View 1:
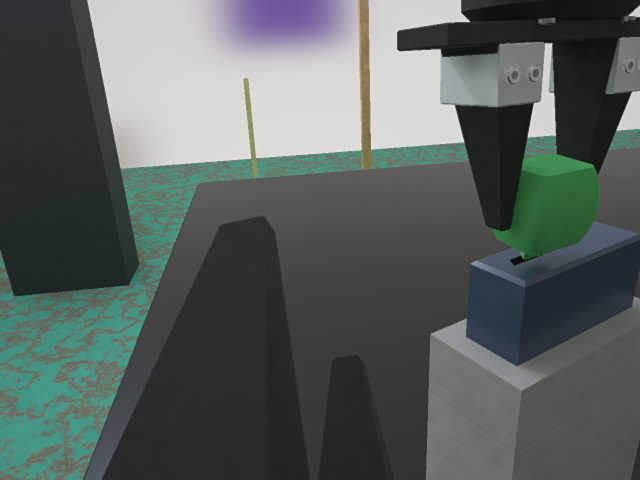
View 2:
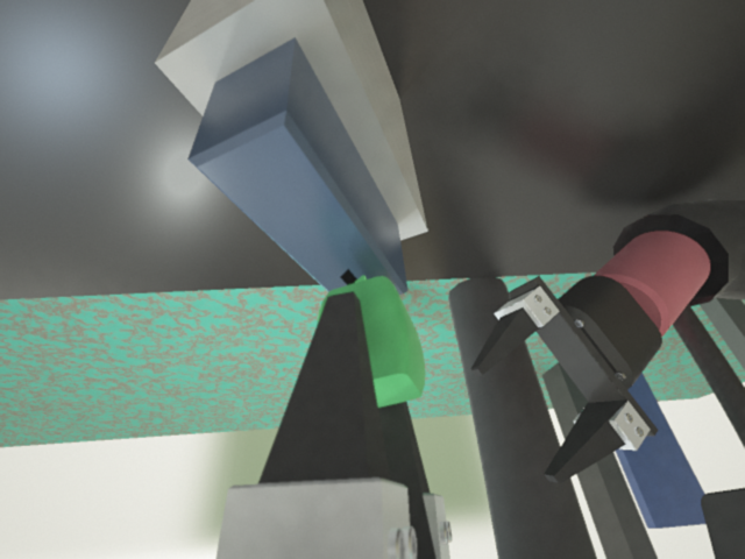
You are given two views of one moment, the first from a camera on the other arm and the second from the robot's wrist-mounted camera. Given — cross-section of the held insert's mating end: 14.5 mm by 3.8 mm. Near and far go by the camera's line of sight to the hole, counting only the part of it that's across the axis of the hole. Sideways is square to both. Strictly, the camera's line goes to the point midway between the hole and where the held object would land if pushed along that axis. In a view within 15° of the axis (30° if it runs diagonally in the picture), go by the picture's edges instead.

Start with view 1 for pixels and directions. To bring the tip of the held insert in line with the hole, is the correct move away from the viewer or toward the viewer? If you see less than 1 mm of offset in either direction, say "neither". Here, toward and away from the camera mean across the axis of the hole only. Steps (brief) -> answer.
View 1: leading end at [534, 253], hole at [523, 258]
View 2: leading end at [365, 287], hole at [353, 283]
Let g be the gap along the axis, d the offset away from view 1's camera, and s the offset to the right in view 1
s ≈ 3.6 mm
In view 1 it looks 2.0 mm out along the axis: 0.92 g + 0.39 d = 2.0
In view 2 it looks 3.8 mm across the axis (right is positive): -0.87 d + 0.5 s = 3.8
Solving: g = 3.1 mm, d = -2.3 mm
Answer: Away
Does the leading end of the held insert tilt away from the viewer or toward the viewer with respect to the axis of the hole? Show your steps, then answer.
If it were straight, the held insert would be seen about 68° from end-on
It's seen about 65° from end-on
Its back end leans 68 - 65 = 3° toward the viewer, so its leading end points away from the viewer
Answer: Away
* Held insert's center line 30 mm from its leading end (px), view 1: [547, 175]
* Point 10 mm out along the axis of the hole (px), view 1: [525, 233]
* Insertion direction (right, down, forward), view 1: [0.05, 0.93, 0.37]
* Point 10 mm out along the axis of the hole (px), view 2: [354, 309]
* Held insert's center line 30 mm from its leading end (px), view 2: [379, 379]
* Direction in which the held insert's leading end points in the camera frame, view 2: [-0.13, -0.81, 0.57]
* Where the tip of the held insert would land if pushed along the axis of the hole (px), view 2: [364, 279]
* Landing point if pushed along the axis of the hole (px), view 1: [533, 261]
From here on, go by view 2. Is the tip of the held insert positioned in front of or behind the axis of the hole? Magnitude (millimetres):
In front, 1.8 mm
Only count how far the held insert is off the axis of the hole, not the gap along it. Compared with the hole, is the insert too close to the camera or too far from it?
Too close
